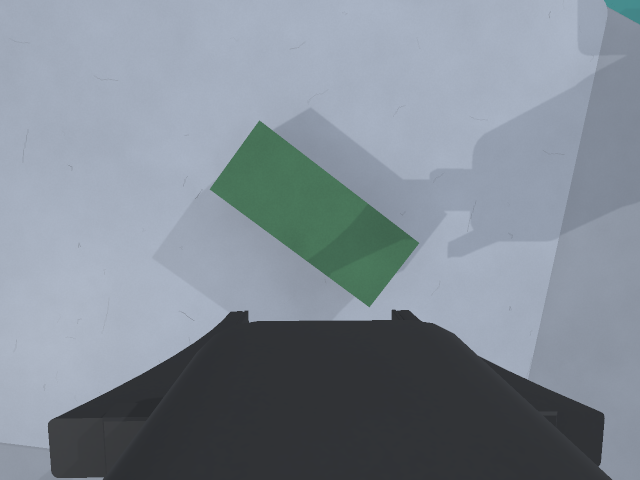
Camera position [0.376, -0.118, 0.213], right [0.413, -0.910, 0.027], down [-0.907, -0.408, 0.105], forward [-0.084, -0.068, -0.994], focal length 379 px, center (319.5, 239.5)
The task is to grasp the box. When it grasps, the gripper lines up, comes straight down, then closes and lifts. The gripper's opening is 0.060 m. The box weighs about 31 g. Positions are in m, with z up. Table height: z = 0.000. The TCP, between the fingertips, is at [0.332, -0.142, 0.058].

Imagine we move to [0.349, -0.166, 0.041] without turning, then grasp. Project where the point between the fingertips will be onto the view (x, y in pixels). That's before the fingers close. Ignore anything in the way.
[380, 296]

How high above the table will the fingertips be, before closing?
0.041 m

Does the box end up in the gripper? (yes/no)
no

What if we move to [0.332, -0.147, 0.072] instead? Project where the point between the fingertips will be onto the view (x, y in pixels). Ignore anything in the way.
[333, 336]

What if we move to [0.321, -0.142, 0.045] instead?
[310, 331]

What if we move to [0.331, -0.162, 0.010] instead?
[349, 306]
